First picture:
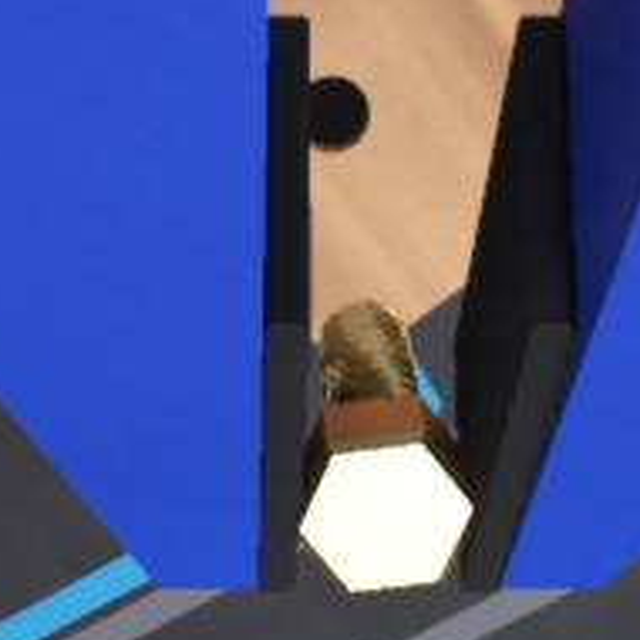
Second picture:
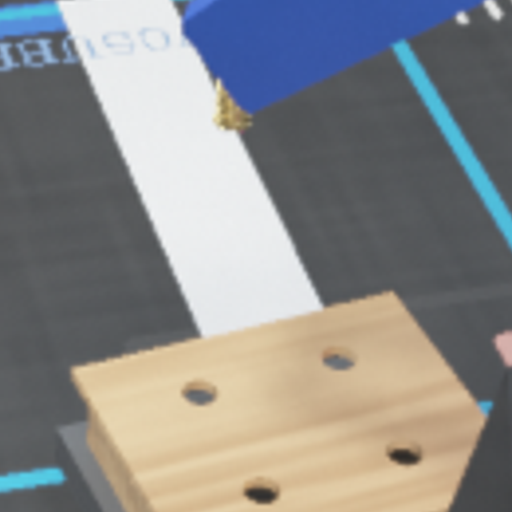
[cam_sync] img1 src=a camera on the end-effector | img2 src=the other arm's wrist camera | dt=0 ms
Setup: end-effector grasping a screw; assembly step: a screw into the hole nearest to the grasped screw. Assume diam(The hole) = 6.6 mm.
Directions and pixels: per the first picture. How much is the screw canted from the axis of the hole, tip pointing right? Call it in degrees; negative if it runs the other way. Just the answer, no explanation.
0
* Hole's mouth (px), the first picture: (331, 114)
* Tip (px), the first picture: (363, 342)
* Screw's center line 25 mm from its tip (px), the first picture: (384, 504)
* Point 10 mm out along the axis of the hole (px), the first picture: (335, 148)
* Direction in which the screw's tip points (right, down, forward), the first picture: [0.00, -0.49, 0.87]
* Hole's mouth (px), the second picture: (200, 392)
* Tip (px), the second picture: (231, 122)
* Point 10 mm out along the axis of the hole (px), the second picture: (205, 348)
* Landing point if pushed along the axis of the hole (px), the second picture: (200, 393)
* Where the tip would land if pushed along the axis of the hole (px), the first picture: (334, 113)
